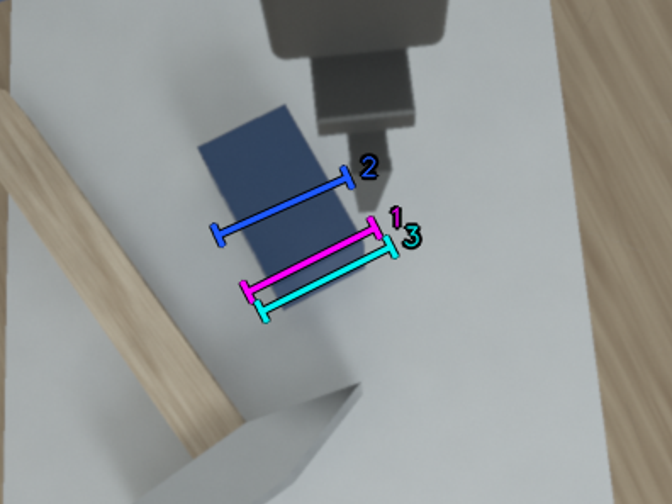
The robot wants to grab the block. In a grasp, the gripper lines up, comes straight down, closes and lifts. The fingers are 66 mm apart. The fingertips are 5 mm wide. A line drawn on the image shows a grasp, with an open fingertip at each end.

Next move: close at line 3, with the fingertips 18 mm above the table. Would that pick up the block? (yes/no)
no
